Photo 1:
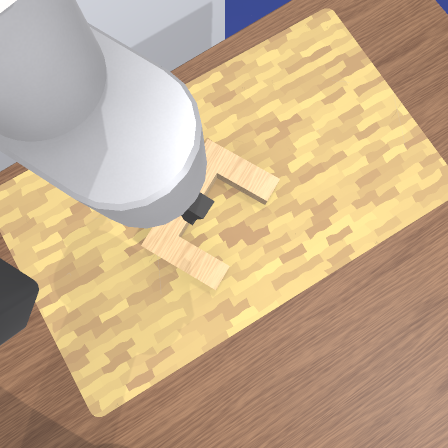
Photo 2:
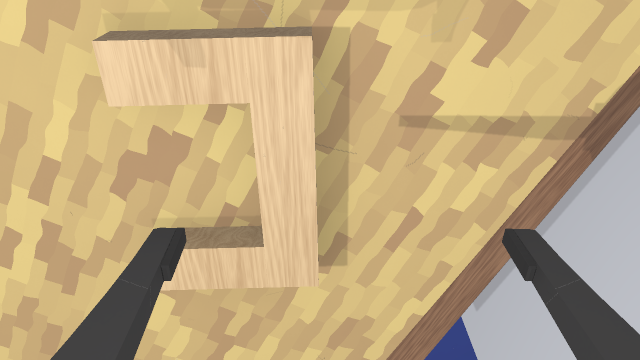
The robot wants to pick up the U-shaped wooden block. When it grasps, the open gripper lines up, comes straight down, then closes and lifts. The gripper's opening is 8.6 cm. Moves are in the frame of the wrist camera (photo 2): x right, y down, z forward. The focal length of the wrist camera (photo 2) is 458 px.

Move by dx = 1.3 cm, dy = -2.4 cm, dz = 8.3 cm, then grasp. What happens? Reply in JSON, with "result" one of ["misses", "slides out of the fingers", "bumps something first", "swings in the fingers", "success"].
{"result": "bumps something first"}
